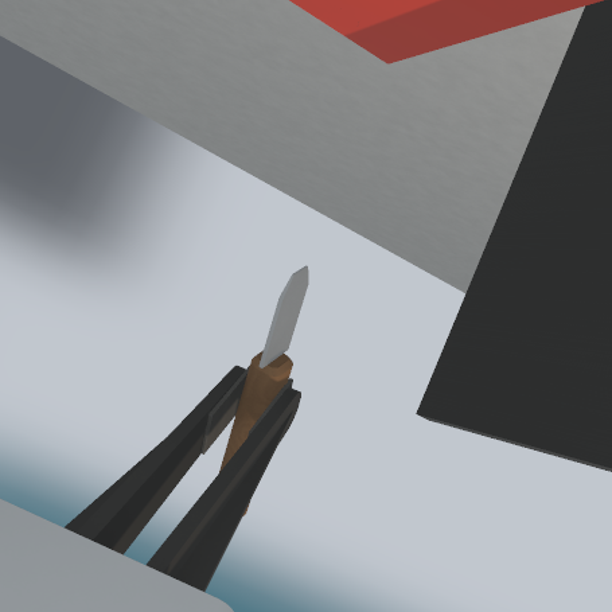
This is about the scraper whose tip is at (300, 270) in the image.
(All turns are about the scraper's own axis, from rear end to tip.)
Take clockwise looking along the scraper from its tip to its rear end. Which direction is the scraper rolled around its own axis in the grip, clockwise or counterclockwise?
Clockwise
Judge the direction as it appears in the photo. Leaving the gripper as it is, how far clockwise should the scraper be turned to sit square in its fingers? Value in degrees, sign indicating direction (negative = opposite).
-11
